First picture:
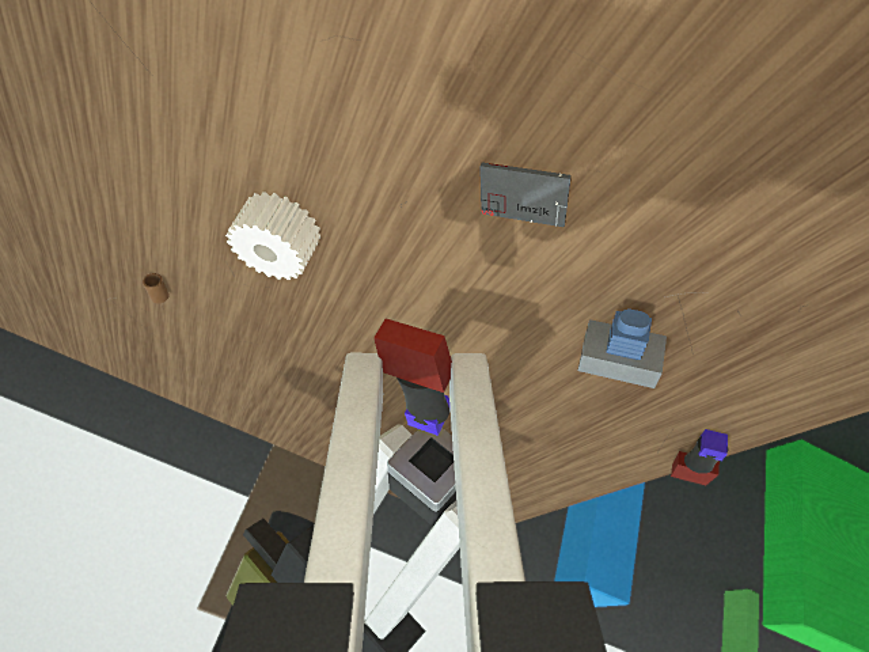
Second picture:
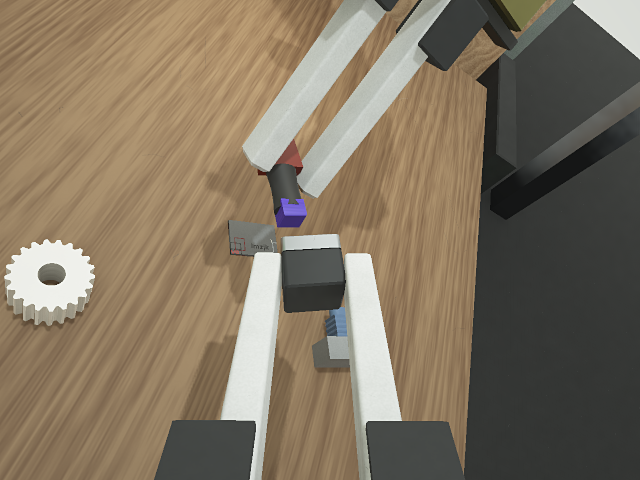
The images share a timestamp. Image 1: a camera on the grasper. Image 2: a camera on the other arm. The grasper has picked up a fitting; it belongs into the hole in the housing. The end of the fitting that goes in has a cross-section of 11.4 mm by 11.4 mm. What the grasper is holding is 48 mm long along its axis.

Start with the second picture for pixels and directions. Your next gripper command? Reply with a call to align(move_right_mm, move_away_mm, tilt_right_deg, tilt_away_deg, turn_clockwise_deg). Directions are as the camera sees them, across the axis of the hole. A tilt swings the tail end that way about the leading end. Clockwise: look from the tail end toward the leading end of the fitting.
align(6.0, -3.7, 6, 6, 16)
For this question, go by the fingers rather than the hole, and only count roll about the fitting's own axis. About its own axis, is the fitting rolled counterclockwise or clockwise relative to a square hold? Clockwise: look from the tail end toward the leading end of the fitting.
Clockwise
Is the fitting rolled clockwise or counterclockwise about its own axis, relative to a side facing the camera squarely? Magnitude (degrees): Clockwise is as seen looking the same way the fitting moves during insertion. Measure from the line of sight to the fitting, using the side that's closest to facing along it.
Counterclockwise, 25°
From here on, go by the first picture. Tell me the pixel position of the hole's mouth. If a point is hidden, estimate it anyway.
(433, 459)
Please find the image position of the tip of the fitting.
(430, 417)
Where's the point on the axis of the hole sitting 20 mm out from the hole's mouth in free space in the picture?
(434, 434)
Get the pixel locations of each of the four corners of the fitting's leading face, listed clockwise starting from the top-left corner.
(422, 400), (450, 409), (437, 435), (409, 425)
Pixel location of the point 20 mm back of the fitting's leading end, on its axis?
(422, 387)
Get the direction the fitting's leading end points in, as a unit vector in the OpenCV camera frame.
[0.12, 0.60, 0.79]
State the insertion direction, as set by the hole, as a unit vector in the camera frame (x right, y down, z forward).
[-0.03, 0.60, 0.80]
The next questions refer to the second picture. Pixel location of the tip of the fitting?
(292, 221)
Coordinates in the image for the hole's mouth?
(308, 250)
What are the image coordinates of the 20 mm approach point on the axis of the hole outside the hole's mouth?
(304, 214)
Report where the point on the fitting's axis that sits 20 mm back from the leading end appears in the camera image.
(284, 187)
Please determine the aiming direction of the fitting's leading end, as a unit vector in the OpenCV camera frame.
[0.22, 0.87, -0.45]
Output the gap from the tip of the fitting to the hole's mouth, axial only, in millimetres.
19.2 mm
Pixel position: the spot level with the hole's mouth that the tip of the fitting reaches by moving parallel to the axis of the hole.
(295, 256)
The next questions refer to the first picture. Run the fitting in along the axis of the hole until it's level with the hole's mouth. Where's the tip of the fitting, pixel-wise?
(429, 442)
